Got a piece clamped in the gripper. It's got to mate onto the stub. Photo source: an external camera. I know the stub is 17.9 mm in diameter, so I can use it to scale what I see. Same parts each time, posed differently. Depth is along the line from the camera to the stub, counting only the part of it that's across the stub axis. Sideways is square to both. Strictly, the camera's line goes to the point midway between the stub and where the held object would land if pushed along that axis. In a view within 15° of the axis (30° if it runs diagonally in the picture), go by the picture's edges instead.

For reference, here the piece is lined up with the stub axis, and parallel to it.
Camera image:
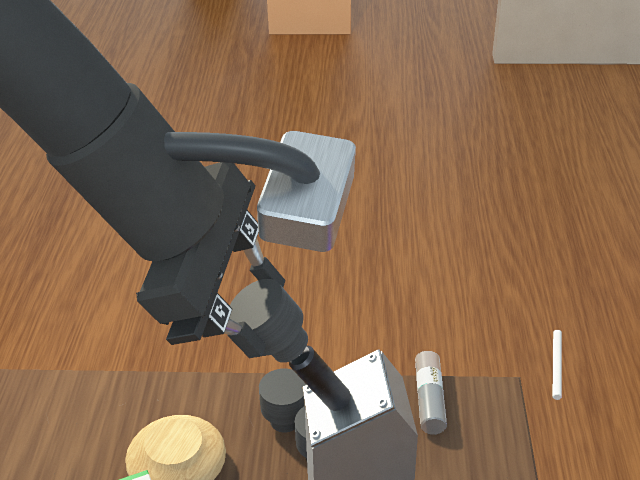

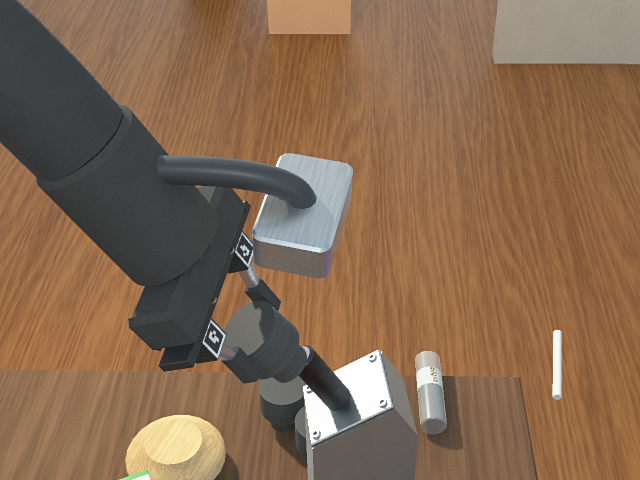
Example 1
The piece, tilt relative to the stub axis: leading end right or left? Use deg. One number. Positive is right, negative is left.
6
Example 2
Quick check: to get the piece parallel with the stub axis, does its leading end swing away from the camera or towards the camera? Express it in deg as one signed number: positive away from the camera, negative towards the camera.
0
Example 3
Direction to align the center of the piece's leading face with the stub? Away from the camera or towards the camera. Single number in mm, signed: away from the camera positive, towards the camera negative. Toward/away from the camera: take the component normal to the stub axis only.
12
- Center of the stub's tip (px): (299, 355)

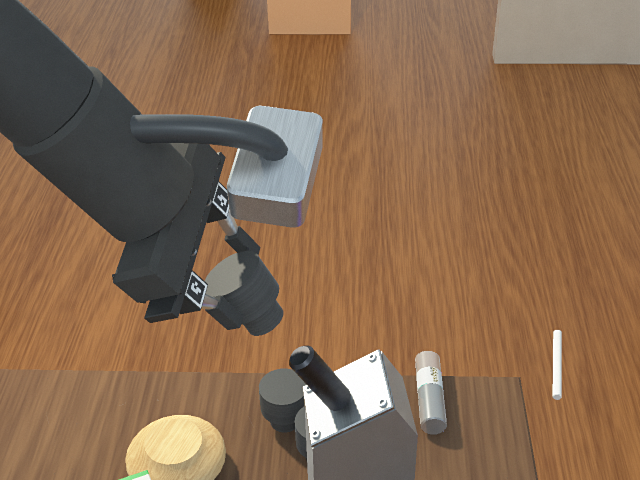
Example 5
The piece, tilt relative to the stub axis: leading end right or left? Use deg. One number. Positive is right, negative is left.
-5
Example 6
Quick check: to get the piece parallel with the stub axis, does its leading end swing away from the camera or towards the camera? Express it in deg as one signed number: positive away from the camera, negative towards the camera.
5
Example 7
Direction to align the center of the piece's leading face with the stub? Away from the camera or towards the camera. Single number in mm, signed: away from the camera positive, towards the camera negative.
-16
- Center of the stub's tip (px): (299, 355)

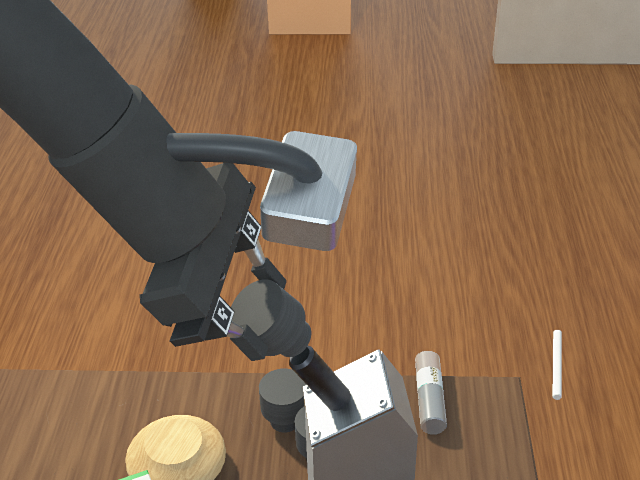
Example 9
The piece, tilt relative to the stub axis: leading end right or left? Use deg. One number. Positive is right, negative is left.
8
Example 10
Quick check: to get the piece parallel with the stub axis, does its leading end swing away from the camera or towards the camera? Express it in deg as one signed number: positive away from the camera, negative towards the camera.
-7
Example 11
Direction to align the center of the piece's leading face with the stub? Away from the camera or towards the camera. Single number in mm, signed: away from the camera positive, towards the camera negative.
-3
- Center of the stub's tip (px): (299, 355)

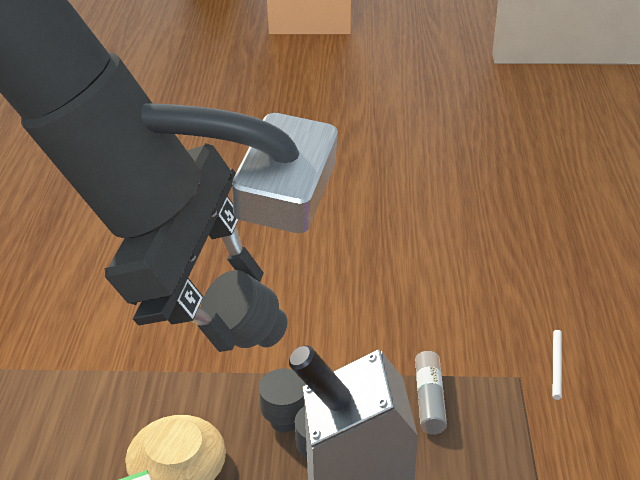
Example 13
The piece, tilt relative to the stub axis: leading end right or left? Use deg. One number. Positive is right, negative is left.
12
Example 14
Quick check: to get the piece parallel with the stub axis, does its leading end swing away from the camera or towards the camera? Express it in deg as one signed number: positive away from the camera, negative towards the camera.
-8
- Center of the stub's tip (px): (299, 355)

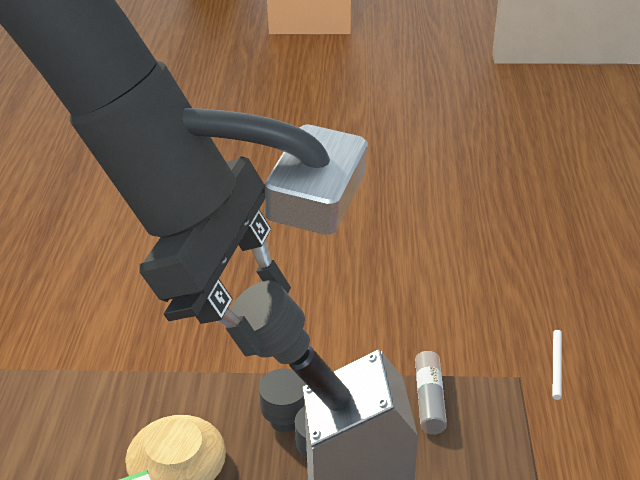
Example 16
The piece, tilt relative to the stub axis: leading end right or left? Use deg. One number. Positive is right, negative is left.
0
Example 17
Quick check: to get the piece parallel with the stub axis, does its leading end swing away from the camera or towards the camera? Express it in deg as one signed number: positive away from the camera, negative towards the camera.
0
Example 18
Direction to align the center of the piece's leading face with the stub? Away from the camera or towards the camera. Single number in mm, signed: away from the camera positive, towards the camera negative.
0
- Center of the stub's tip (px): (299, 355)

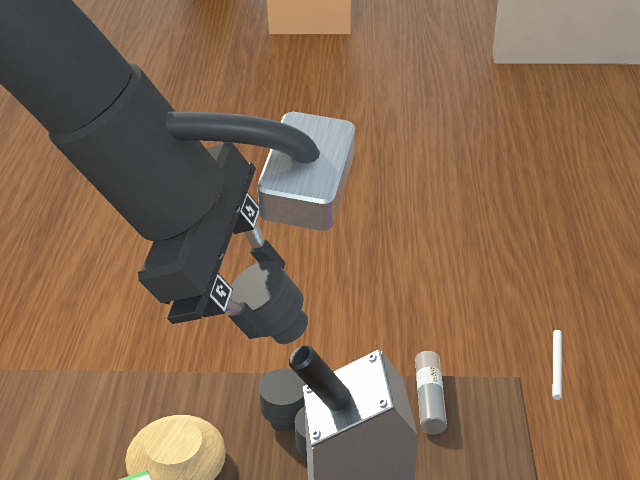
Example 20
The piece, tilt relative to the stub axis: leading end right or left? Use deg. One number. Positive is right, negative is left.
0
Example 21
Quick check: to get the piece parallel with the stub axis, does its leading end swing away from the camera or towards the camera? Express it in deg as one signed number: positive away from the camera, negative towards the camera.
0
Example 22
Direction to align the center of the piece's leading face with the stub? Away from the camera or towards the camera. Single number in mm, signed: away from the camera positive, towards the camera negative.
-7
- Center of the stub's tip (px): (299, 355)

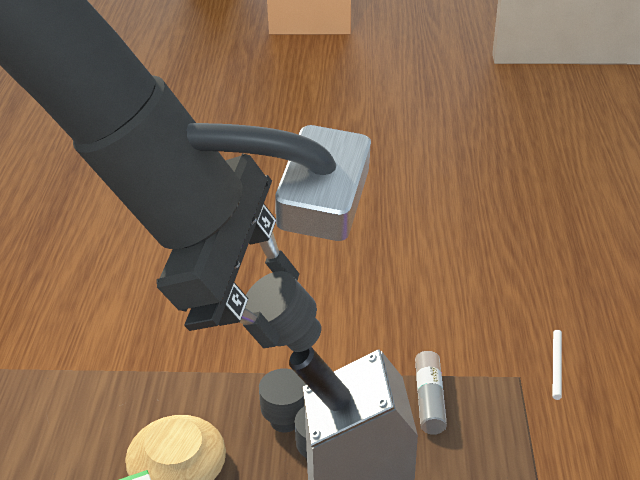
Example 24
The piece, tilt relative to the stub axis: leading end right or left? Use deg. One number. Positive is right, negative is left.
2
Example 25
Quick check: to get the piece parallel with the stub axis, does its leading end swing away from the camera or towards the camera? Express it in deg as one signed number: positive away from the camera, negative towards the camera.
-2
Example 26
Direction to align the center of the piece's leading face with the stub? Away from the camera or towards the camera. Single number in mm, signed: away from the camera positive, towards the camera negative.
-10
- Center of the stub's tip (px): (299, 355)
